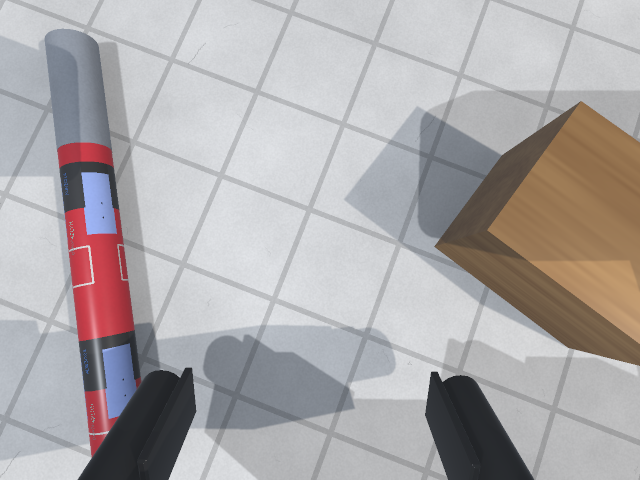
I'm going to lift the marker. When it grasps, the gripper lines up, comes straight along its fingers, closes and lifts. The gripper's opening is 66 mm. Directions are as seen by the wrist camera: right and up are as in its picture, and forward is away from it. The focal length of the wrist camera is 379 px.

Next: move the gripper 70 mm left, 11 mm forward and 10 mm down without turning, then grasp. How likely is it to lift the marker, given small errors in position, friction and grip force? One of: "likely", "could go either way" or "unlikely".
likely
